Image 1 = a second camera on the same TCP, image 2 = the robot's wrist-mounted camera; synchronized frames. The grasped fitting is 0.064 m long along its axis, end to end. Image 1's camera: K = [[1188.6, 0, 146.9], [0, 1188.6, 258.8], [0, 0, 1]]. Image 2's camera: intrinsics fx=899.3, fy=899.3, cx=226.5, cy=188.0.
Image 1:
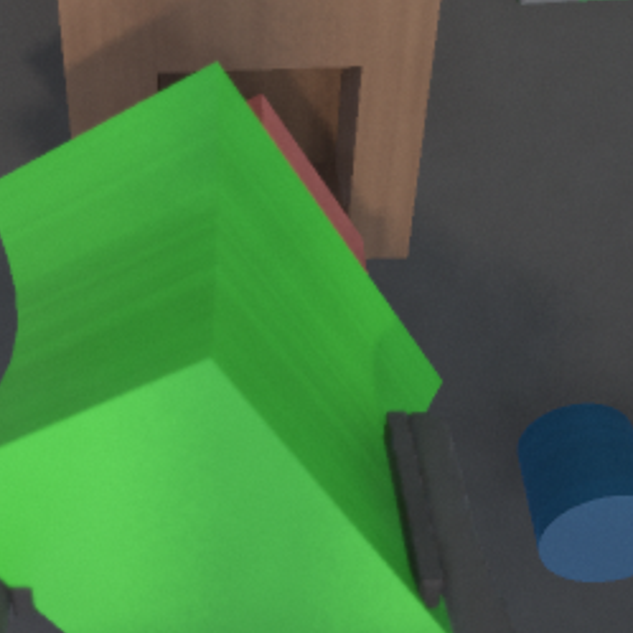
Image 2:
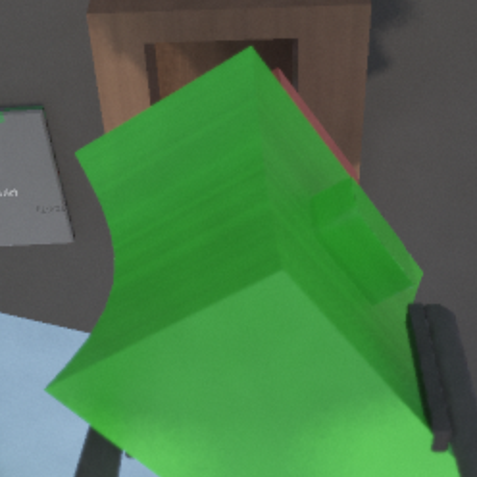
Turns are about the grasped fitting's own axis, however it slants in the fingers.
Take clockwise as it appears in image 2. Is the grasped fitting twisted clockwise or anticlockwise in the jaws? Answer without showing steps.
Anticlockwise
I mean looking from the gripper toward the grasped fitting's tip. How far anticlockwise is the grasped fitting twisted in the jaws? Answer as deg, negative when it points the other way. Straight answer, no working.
31
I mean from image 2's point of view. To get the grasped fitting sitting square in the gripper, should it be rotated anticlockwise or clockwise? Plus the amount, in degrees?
Clockwise, 31°
